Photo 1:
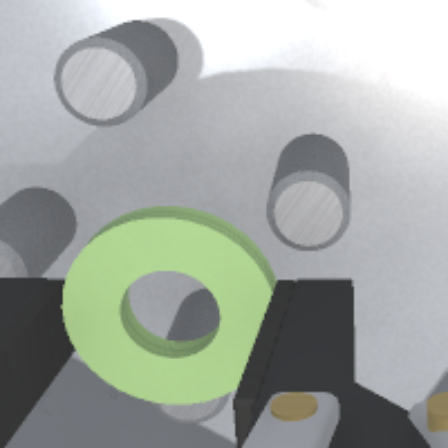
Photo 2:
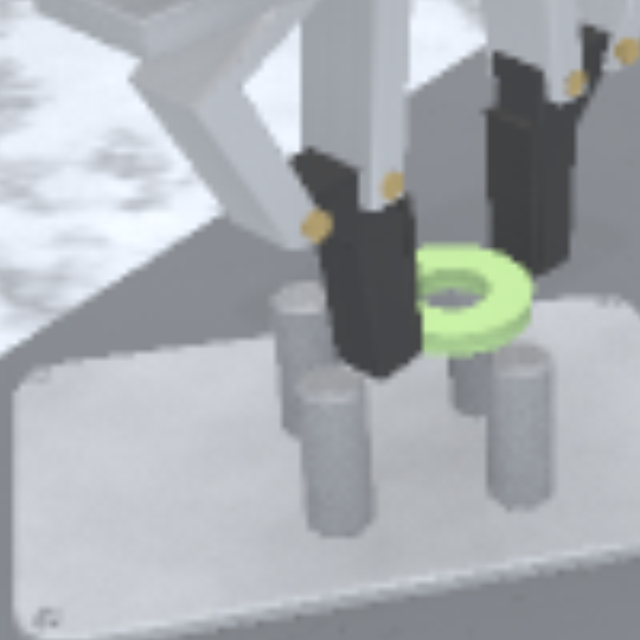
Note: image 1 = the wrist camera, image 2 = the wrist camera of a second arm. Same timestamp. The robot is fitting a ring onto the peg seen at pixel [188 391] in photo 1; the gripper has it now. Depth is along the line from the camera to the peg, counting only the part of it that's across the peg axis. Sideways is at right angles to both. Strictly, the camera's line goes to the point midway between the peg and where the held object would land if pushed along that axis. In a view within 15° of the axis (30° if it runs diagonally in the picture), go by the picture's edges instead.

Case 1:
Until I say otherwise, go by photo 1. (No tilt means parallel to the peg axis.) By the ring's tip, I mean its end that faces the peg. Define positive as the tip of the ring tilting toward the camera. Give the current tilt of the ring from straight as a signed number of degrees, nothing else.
6.6

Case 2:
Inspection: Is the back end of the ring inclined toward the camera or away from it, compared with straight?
The back end is inclined 6.6° away from the camera.

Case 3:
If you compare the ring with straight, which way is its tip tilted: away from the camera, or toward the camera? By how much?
Toward the camera, 6.6 degrees

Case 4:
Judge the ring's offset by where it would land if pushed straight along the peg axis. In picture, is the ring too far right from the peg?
No

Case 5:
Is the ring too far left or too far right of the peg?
left

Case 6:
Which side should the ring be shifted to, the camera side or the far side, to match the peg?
The far side, 14.3 mm.

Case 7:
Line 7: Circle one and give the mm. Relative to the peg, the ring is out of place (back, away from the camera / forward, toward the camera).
Forward, toward the camera, 14.3 mm
